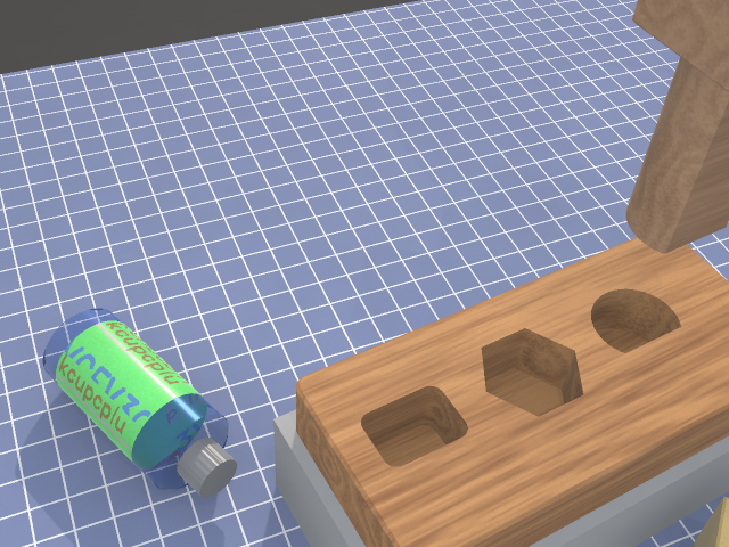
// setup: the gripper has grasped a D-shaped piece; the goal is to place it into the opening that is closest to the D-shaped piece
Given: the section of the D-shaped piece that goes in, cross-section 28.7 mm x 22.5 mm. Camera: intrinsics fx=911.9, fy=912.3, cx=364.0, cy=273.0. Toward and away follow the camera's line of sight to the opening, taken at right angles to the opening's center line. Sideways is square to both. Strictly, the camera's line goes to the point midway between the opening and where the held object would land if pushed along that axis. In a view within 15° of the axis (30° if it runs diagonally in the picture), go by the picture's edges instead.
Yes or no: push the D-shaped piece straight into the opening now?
Yes. It's lined up and straight, so slide it straight in.
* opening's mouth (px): (636, 322)
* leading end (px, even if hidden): (674, 225)
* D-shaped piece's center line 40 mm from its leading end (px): (721, 113)
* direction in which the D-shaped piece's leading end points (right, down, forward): [-0.05, 0.68, 0.73]
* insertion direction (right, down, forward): [-0.05, 0.69, 0.72]
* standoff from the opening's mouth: 42.9 mm
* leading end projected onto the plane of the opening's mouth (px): (635, 322)
